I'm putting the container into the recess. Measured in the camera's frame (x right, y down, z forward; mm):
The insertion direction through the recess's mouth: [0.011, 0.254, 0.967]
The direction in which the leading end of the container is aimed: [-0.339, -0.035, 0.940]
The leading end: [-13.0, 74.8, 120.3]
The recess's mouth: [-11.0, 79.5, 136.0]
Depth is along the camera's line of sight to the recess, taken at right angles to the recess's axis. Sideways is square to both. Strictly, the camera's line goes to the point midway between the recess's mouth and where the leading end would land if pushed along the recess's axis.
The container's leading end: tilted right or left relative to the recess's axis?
left

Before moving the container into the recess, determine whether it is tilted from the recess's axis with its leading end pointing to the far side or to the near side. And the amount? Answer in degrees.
near side, 9.6°

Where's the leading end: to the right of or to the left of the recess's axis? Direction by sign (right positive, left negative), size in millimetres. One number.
-2.0
